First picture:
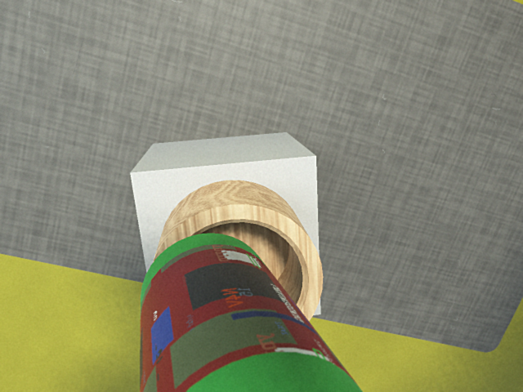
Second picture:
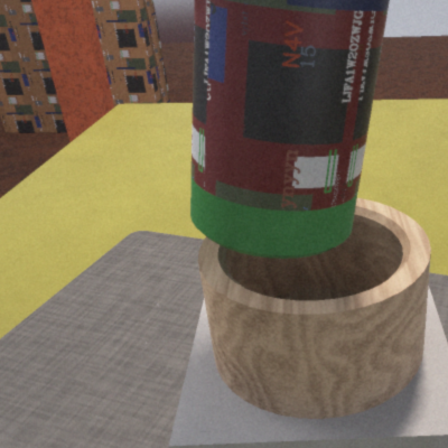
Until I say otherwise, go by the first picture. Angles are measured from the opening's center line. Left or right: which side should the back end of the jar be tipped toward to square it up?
Left

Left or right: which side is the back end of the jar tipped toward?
Right

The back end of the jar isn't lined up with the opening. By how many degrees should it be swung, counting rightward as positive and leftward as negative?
-9°

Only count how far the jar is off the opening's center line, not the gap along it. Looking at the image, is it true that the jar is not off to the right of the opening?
Yes

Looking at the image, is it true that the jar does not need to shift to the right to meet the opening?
No

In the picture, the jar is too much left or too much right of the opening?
Too much left

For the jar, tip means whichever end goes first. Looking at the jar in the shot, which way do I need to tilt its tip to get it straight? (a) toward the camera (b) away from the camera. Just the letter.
a

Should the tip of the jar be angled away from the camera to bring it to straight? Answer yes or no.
no

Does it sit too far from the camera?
No.

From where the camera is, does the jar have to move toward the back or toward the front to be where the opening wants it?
back
